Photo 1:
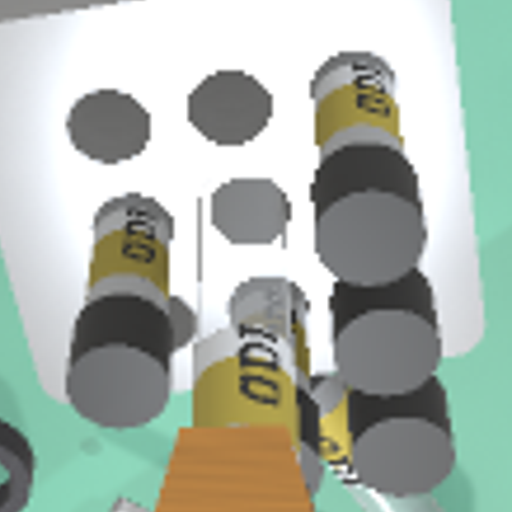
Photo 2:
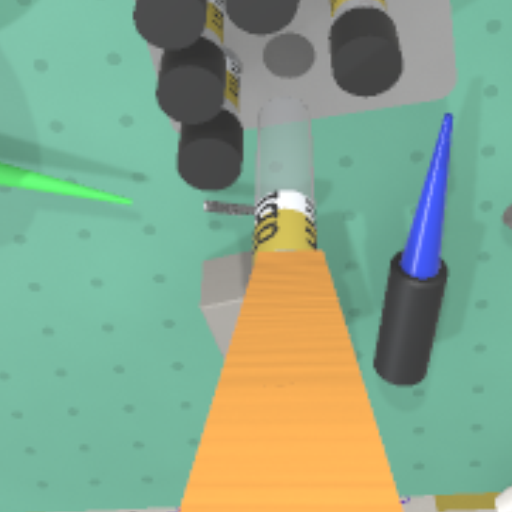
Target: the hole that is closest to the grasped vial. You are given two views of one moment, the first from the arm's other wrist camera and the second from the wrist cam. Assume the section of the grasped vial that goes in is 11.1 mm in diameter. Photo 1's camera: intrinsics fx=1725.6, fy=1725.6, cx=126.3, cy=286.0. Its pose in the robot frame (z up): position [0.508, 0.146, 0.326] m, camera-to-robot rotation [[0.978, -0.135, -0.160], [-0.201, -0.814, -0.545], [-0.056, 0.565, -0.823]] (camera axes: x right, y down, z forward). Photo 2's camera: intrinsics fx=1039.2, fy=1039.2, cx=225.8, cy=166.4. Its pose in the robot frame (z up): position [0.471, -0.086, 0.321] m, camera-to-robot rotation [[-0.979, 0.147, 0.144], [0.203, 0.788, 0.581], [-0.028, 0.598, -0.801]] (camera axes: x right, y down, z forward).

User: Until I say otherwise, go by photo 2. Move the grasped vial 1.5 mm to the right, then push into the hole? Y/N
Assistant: Yes. It's already straight, so go ahead.

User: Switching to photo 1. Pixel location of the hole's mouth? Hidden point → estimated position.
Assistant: (230, 108)

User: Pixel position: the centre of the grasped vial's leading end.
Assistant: (240, 202)

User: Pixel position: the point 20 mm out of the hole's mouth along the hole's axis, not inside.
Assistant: (229, 183)

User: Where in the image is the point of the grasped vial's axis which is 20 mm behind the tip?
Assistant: (242, 295)

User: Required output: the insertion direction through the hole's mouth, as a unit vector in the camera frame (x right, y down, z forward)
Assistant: [0.06, -0.56, 0.82]

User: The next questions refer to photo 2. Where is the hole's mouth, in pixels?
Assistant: (288, 56)

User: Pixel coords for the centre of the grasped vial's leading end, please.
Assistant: (284, 116)

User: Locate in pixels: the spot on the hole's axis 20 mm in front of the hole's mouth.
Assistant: (290, 104)

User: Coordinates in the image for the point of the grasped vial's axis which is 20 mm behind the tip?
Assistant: (284, 172)

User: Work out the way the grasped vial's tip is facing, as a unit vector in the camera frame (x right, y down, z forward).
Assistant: [0.04, -0.58, 0.81]

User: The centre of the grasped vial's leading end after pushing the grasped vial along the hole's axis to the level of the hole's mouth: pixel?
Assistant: (282, 56)

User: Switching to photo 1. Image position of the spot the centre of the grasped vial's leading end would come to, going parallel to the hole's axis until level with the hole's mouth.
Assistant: (240, 108)

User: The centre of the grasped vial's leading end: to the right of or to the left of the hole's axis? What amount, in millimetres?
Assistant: 1.5 mm right
